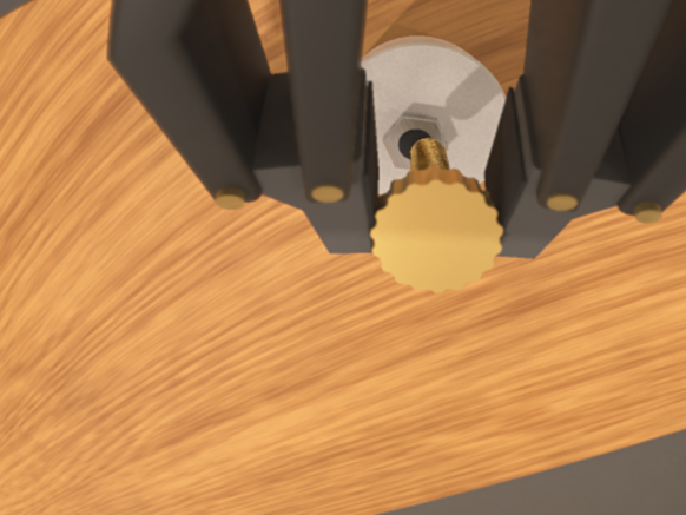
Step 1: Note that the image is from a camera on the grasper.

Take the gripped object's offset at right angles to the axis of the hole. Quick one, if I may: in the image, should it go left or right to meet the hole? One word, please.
left
